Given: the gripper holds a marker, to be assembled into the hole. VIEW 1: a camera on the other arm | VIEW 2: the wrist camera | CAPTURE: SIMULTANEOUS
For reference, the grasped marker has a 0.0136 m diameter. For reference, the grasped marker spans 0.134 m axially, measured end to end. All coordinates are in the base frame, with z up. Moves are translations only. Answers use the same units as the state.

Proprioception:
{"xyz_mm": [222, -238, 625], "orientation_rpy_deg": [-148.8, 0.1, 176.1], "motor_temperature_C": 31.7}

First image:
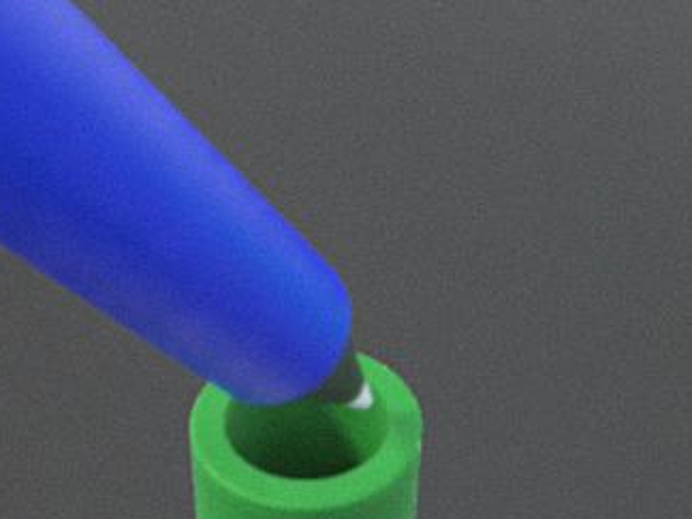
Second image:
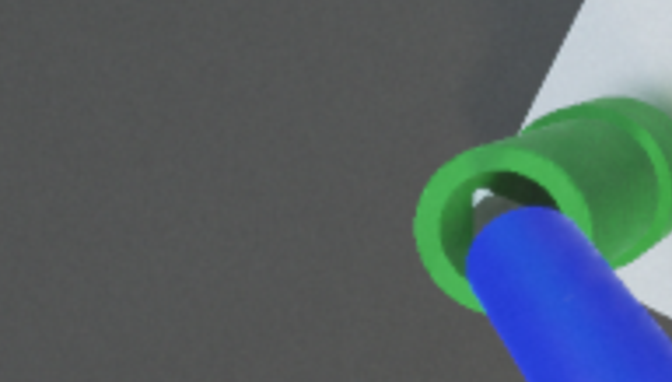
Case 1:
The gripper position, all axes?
[222, -238, 625]
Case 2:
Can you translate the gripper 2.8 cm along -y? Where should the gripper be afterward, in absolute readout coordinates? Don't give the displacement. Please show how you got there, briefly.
Now at [222, -238, 625]
Move by [0, -28, 0]
x: 222 + 0 = 222
y: -238 - 28 = -266
z: 625 + 0 = 625
Answer: [222, -266, 625]
